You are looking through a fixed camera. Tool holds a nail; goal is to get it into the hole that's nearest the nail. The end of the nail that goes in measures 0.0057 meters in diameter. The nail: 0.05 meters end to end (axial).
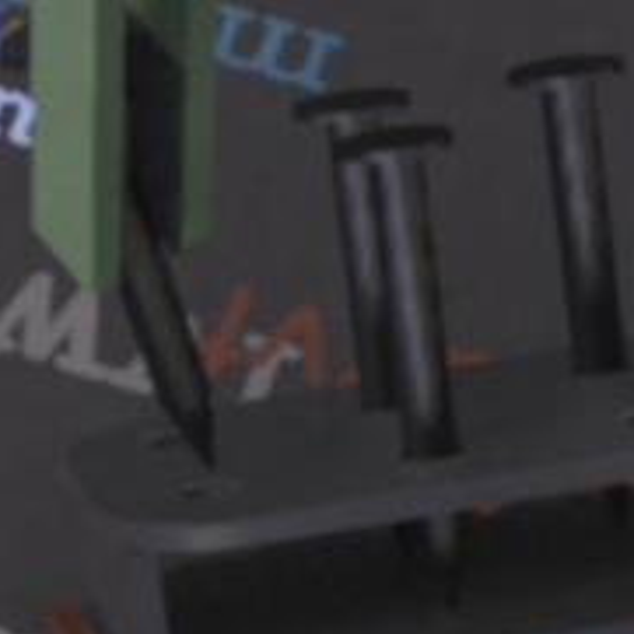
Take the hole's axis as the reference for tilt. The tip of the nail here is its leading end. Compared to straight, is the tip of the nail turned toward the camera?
No
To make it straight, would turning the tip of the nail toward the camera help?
Yes
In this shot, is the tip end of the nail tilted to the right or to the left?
It's tilted to the right.
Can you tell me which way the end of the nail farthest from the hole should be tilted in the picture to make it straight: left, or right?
Right
